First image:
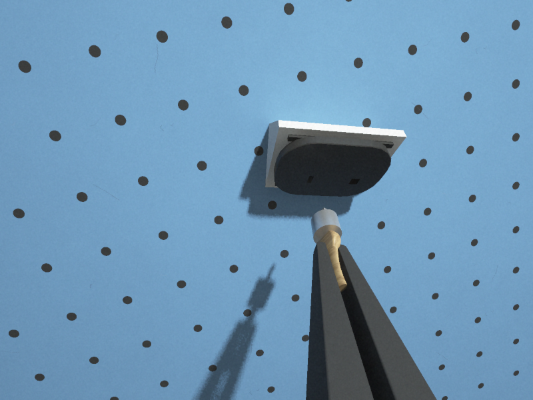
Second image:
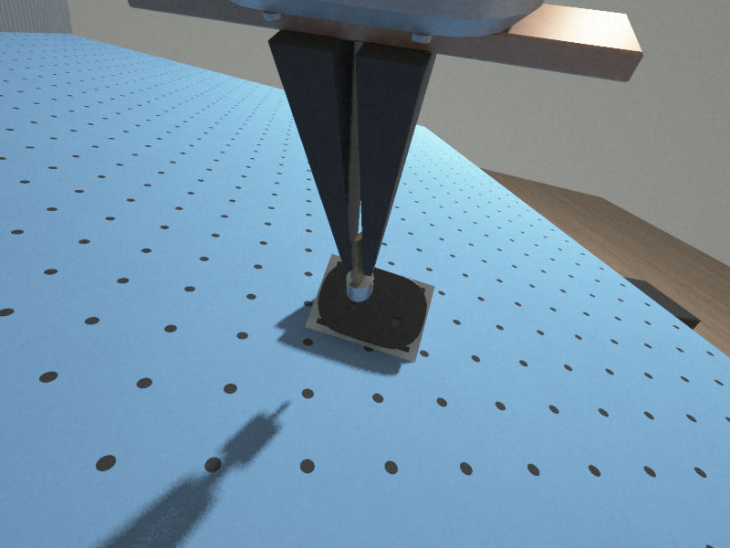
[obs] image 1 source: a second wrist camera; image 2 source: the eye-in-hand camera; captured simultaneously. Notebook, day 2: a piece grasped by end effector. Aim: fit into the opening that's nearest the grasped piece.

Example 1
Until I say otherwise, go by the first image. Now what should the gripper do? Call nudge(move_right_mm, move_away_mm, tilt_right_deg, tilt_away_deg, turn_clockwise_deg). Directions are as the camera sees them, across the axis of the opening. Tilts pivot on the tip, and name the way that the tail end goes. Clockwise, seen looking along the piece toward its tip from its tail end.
nudge(-3.0, 0.5, 0, 21, -22)

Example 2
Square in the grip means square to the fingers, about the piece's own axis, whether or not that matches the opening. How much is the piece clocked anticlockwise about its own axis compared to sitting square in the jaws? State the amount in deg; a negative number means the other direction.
-21.7

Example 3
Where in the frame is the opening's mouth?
(310, 179)

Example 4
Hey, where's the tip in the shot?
(322, 211)

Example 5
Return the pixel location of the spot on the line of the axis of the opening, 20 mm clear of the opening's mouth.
(315, 207)

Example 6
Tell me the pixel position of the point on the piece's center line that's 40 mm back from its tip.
(335, 270)

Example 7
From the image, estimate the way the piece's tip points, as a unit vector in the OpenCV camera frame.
[0.03, -0.59, 0.81]

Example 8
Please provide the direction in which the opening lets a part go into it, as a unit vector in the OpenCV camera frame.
[-0.06, -0.83, 0.56]

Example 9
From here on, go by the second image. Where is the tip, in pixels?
(359, 297)

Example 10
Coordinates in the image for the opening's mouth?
(352, 307)

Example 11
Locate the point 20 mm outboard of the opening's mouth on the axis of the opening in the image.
(353, 300)

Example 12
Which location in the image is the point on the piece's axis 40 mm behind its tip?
(360, 249)

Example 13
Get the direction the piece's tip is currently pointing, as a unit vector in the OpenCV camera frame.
[-0.03, 0.61, 0.80]

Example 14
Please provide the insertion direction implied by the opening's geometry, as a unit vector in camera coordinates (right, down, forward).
[-0.06, 0.29, 0.96]

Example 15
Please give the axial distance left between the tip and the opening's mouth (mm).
23.2 mm

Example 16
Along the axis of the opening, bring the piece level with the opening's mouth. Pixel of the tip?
(357, 306)

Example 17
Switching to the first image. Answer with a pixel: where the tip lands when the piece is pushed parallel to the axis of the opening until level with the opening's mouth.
(315, 177)

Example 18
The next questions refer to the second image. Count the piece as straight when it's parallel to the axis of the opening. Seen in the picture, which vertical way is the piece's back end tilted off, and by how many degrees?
Up, 20.7°

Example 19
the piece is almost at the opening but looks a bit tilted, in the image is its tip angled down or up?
its tip is angled down.

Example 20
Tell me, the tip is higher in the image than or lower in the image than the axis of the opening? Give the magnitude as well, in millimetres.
Higher, 0.8 mm
